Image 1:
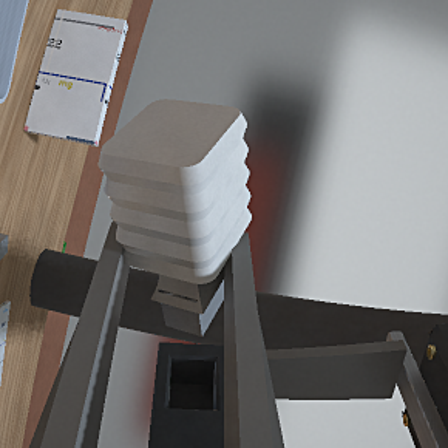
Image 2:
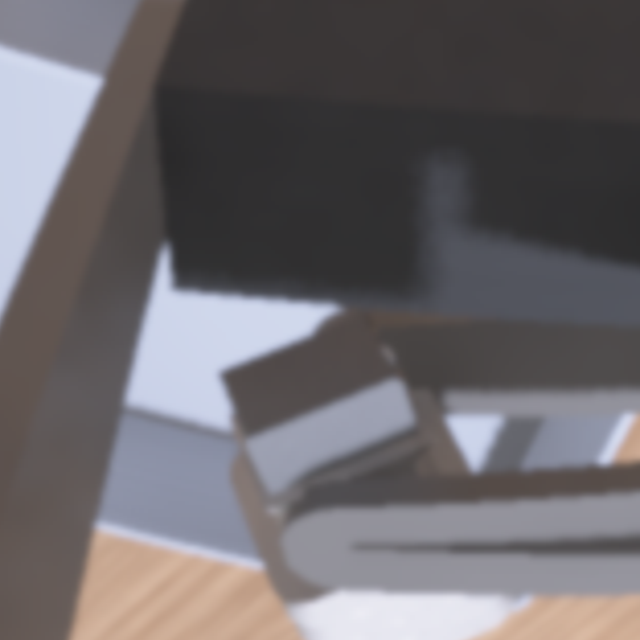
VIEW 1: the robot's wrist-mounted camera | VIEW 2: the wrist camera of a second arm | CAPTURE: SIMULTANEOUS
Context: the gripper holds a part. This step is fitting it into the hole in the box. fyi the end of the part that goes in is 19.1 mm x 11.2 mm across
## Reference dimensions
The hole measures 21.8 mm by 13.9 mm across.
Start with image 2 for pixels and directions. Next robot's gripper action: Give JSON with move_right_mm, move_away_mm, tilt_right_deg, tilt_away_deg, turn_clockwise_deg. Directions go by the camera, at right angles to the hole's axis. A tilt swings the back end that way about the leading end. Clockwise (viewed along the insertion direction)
{"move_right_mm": 6.7, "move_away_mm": -0.3, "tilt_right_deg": -12, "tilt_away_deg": -8, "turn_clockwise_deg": -25}
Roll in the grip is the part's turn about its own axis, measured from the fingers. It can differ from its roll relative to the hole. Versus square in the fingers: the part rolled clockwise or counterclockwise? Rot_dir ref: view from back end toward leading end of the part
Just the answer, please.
clockwise
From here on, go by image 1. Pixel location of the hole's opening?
(193, 381)
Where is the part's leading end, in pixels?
(198, 308)
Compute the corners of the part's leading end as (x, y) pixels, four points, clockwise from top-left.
(195, 283), (228, 291), (202, 336), (167, 326)
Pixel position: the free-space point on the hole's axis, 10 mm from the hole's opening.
(194, 356)
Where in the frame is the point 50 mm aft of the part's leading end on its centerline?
(177, 159)
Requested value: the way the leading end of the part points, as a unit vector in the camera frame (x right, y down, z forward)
[0.08, 0.81, 0.59]
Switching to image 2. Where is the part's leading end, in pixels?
(306, 374)
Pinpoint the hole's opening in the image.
(368, 231)
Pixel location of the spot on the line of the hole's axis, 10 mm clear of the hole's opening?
(366, 299)
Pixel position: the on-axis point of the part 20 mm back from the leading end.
(343, 462)
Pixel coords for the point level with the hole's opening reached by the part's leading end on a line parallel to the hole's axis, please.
(303, 228)
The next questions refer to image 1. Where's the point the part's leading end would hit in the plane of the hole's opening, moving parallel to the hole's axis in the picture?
(194, 366)
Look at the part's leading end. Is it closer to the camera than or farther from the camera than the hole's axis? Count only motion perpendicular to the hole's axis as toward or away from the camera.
farther
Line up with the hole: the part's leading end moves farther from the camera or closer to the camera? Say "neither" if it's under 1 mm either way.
closer
